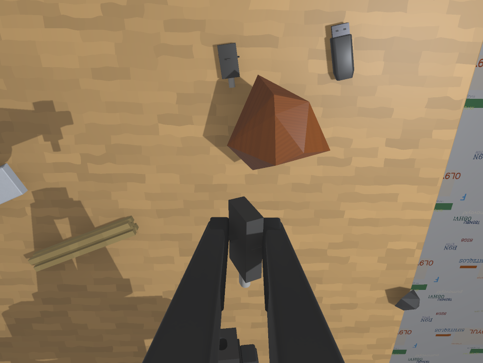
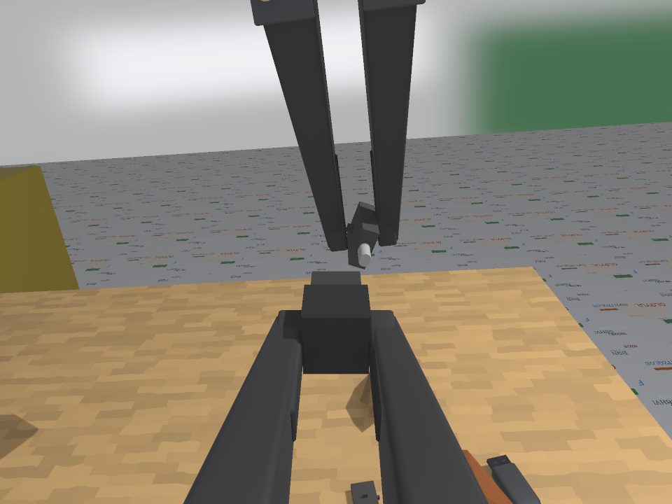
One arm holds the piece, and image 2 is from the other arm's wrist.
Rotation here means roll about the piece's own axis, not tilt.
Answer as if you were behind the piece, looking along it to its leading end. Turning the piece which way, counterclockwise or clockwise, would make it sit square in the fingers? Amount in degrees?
26° clockwise
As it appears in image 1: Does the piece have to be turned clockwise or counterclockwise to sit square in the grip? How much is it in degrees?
26° clockwise
